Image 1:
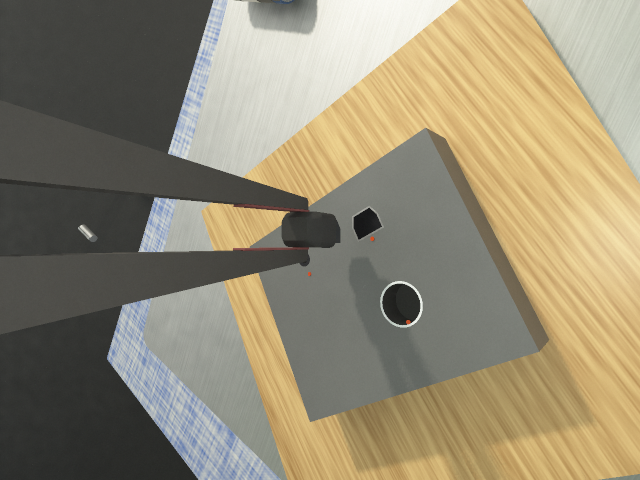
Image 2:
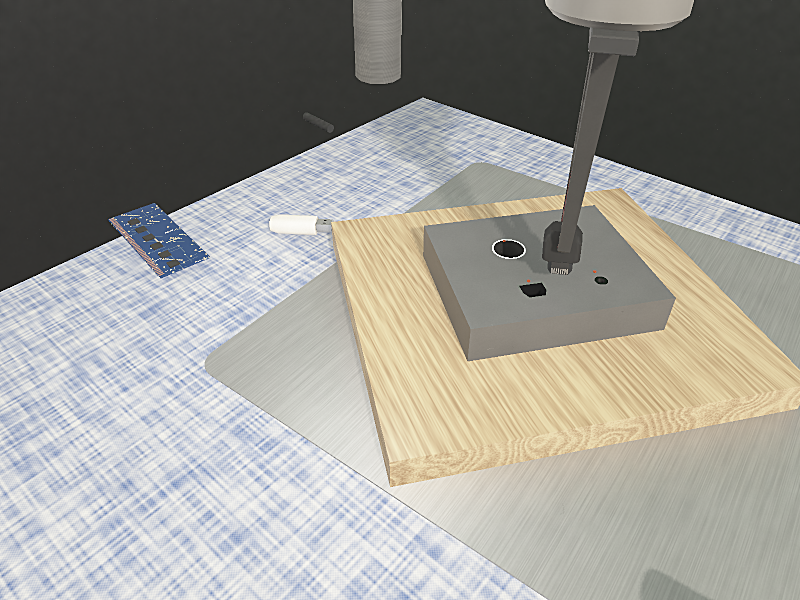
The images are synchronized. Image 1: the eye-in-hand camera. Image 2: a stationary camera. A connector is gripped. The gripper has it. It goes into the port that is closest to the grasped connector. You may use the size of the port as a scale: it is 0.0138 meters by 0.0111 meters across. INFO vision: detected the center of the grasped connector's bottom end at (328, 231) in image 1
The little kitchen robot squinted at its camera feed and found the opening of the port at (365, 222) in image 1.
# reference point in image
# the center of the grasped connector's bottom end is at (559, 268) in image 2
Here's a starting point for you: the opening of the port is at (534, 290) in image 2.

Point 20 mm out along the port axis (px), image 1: (342, 221)
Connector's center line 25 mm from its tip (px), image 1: (297, 229)
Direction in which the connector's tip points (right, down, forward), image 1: [0.52, 0.02, 0.85]
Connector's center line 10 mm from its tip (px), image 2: (561, 253)
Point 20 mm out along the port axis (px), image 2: (539, 261)
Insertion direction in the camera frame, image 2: [0.00, 0.77, 0.64]
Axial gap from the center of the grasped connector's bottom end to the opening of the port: 14.1 mm
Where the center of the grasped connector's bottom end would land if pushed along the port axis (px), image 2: (555, 288)
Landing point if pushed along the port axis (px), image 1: (344, 232)

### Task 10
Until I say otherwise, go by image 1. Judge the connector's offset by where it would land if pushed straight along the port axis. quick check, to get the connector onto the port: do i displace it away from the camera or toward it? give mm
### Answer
toward the camera, 11.4 mm

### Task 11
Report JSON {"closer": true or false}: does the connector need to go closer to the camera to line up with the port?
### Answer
{"closer": true}

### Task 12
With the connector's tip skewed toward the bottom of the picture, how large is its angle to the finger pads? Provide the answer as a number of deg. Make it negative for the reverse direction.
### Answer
1

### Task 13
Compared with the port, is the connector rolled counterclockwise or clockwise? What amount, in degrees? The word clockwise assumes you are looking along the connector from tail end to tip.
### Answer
Clockwise, 27°

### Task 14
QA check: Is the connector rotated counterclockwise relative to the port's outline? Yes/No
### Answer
No

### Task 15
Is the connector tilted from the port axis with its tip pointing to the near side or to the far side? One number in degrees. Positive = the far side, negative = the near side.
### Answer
4

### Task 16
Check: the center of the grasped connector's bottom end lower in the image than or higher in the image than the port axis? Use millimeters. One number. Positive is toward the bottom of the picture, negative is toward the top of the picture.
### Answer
5.0

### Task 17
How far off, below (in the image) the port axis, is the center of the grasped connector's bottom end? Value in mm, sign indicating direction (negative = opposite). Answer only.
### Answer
5.0
